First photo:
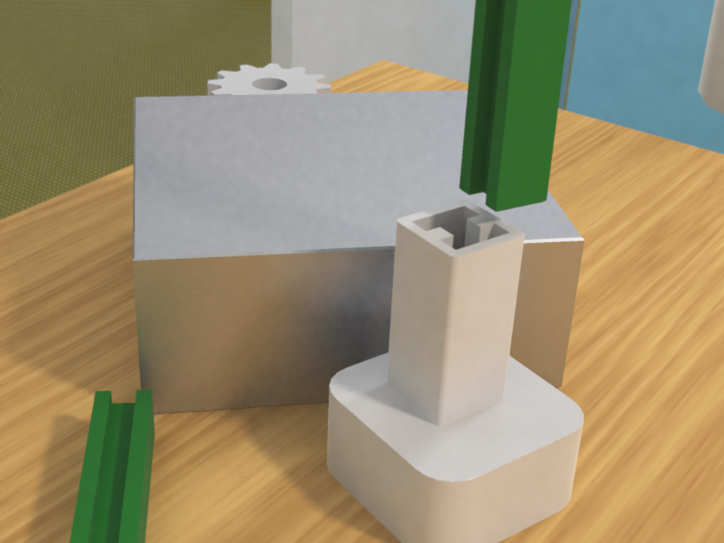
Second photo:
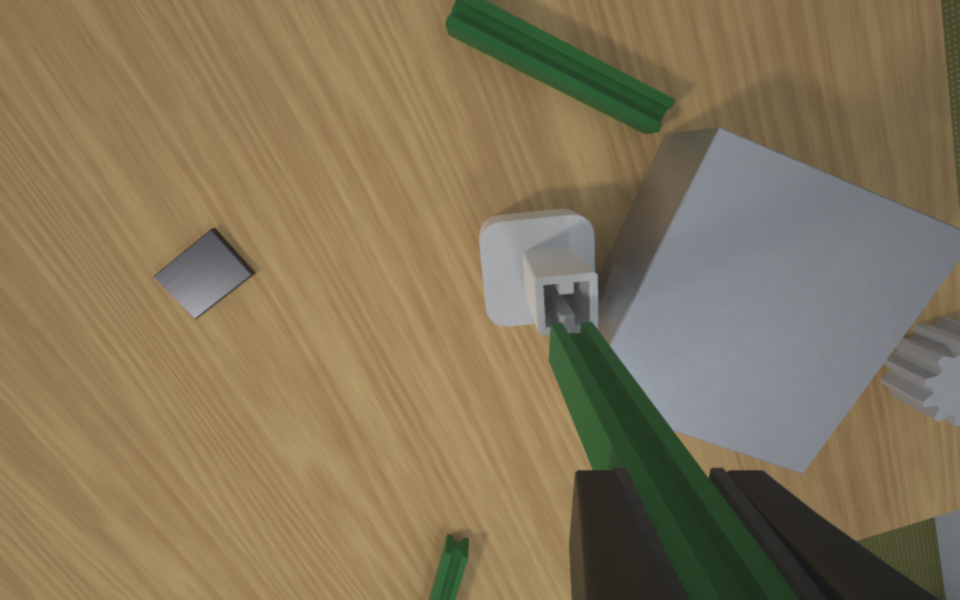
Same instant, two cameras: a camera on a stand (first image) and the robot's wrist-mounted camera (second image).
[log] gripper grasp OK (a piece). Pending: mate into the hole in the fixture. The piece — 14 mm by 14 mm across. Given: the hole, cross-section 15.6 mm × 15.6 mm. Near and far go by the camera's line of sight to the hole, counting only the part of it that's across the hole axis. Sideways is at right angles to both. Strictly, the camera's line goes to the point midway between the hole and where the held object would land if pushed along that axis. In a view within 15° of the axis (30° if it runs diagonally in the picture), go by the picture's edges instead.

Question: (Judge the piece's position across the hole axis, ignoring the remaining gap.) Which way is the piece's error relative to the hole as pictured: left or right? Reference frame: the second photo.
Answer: Left
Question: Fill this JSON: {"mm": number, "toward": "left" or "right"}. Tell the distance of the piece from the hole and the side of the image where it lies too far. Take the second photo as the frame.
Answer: {"mm": 5.0, "toward": "left"}
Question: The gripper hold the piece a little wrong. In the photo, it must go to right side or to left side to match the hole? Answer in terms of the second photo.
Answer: Right side
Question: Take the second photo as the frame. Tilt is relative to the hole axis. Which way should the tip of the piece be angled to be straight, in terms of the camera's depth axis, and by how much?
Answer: Away from the camera, 2°
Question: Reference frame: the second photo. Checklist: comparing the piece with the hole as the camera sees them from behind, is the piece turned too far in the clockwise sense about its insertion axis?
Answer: Yes
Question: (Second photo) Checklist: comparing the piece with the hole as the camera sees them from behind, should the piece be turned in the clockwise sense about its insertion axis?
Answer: No
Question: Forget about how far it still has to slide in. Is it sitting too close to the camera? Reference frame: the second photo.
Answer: No
